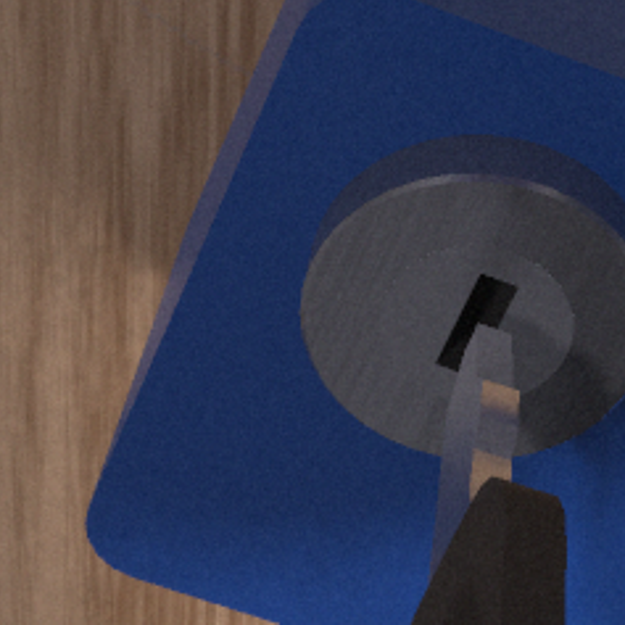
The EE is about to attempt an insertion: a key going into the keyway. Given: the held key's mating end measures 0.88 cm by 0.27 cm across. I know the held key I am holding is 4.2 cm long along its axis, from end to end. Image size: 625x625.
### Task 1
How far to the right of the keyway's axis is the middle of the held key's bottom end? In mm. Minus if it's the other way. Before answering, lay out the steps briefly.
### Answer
Tip at (488, 342), keyway at (476, 325)
Gap along the axis ≈ 4.4 mm
Pushed straight in, it lands at (491, 299)
Its miss has a component of 13.1 px right
Scale that way ≈ 13.16 px/mm
Offset = 13.1 / 13.16 = 1.0 mm
So: +1.0
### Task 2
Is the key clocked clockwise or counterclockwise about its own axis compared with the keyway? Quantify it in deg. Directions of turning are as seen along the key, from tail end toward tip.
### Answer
1° counterclockwise
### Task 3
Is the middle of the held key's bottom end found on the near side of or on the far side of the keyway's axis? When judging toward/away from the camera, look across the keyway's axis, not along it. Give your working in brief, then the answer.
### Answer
Tip at (488, 342), keyway at (476, 325)
Gap along the axis ≈ 4.4 mm
Pushed straight in, it lands at (491, 299)
Its miss has a component of 26.5 px to the near side
Scale that way ≈ 10.67 px/mm
Offset = 26.5 / 10.67 = 2.5 mm
So: Near side
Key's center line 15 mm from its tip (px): (474, 510)
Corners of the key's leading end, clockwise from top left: (478, 323), (512, 334), (498, 361), (465, 350)
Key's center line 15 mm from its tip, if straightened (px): (474, 510)
